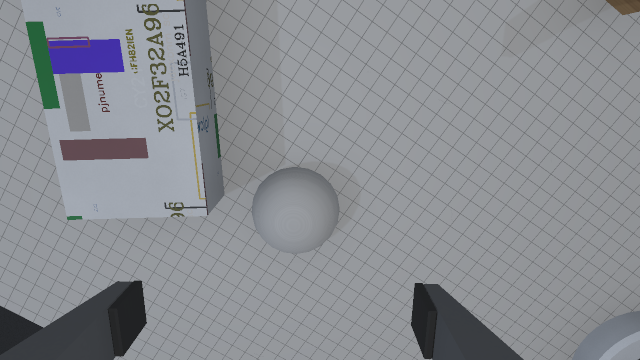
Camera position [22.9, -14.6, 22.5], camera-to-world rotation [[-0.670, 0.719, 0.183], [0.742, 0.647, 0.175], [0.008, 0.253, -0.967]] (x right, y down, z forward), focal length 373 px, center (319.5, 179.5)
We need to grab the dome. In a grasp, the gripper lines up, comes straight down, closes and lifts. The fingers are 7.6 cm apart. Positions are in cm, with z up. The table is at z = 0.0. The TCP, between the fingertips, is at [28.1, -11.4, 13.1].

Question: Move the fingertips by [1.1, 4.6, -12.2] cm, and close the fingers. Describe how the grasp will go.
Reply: A finger hits the dome on the way in.
